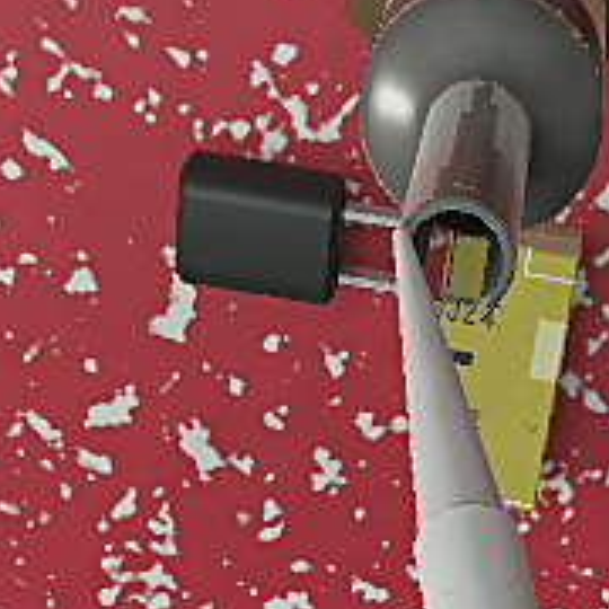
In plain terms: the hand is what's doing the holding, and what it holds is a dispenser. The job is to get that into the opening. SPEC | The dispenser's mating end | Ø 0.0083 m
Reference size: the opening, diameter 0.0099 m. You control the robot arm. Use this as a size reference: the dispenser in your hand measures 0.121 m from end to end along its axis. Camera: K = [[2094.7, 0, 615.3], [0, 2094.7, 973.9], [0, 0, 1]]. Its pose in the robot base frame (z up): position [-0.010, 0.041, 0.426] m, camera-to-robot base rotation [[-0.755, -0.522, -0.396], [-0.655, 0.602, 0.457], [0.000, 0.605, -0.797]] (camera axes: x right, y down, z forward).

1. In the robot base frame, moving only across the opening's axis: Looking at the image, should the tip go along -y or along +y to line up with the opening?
-y
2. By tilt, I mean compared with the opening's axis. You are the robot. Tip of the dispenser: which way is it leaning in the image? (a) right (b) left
b
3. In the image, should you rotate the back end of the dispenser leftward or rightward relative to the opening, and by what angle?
Leftward, 15°
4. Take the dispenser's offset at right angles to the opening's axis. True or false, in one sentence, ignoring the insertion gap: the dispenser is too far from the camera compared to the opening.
False, it is not too far from the camera.
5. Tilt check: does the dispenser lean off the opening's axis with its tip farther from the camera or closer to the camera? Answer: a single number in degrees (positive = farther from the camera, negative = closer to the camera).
-15
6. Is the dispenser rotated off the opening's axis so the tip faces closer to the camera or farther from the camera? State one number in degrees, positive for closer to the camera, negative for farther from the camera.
15
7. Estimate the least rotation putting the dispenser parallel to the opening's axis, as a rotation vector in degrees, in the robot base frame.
[7, 21, 0]
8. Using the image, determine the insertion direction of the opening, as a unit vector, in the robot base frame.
[0.00, 0.00, -1.00]
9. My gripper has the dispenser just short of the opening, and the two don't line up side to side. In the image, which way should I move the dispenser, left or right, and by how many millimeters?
Right, 5.8 mm
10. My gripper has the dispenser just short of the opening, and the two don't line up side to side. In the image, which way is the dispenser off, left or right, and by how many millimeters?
Left, 5.8 mm
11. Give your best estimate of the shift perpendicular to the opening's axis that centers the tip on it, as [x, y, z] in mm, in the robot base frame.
[-6.1, -0.6, 0.0]
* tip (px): (401,234)
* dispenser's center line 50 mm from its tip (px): (477,588)
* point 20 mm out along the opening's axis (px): (442,328)
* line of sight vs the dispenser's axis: 37 degrees
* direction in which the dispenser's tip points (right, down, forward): [-0.19, -0.81, 0.55]
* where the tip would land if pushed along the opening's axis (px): (404,224)
